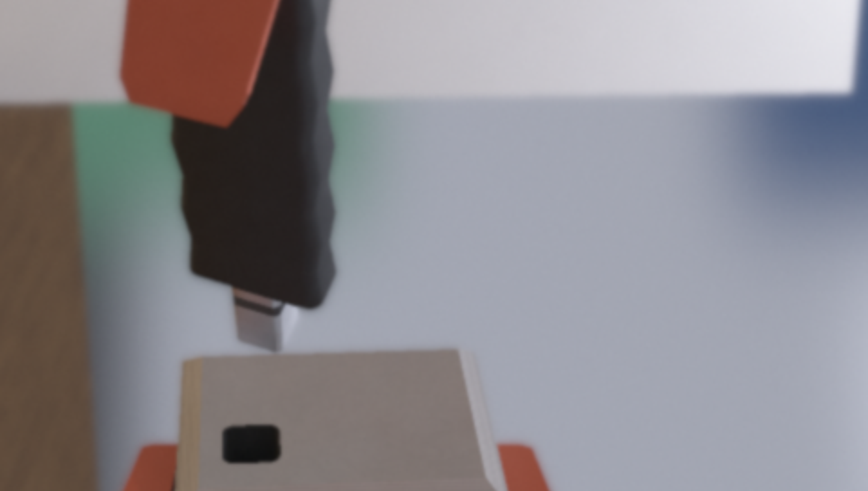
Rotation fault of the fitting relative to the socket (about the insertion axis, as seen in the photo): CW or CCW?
CW
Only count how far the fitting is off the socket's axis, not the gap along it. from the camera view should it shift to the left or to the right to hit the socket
to the left
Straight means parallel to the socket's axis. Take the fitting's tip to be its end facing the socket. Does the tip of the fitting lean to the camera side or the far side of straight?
It leans to the far side, by 20.6°.
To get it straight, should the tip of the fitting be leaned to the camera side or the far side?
Lean it 20.6° to the camera side.
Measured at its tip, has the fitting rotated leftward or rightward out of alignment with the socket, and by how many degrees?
Rightward, 2.4°
